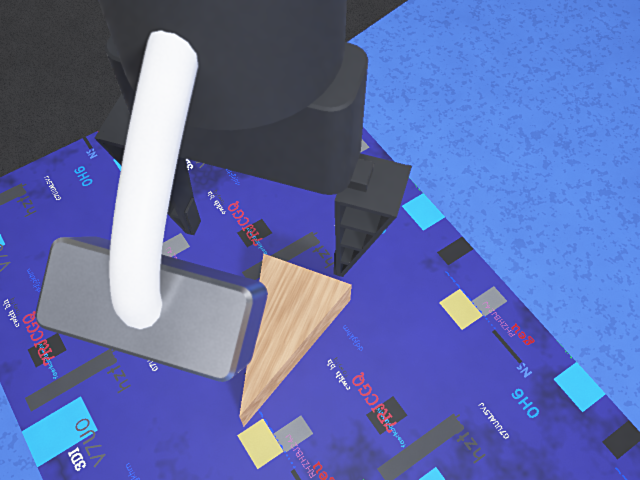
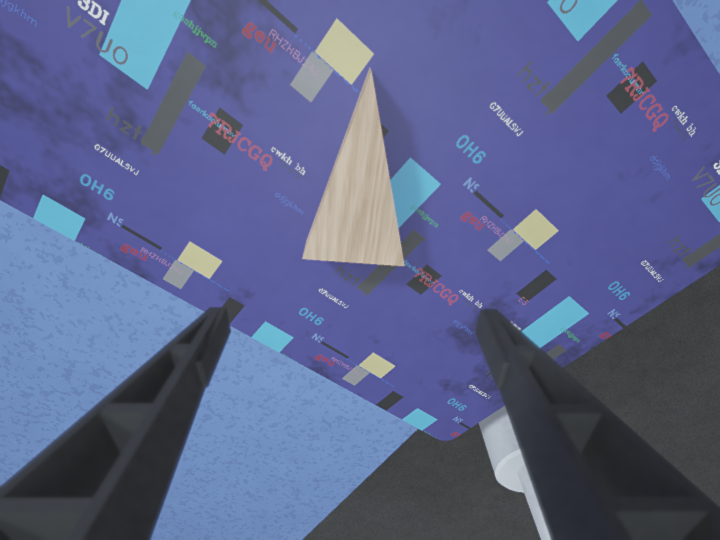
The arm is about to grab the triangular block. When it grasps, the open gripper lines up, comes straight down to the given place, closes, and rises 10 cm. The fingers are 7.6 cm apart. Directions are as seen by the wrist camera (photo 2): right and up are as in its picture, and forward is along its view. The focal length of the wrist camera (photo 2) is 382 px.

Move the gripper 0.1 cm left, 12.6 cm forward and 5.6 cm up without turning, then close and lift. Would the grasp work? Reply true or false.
true

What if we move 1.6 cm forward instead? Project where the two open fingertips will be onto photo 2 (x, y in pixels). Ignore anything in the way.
[244, 313] and [463, 314]

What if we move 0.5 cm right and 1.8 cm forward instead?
[261, 312] and [477, 314]
